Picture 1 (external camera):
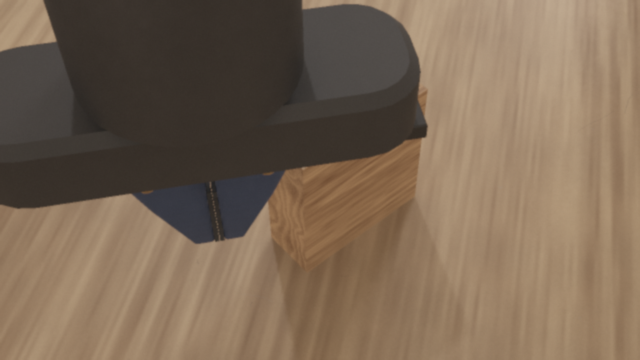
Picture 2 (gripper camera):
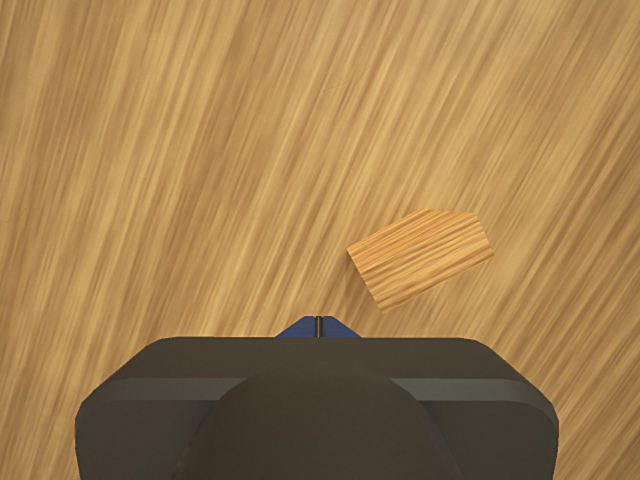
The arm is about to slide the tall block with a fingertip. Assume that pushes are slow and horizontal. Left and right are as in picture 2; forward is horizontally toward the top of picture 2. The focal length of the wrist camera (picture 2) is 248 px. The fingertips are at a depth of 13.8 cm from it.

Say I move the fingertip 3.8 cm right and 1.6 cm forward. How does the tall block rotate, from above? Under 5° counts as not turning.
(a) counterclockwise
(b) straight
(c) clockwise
a

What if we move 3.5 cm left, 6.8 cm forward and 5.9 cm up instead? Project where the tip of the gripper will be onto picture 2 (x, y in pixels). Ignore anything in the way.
(189, 190)

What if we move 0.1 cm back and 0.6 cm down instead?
(318, 317)
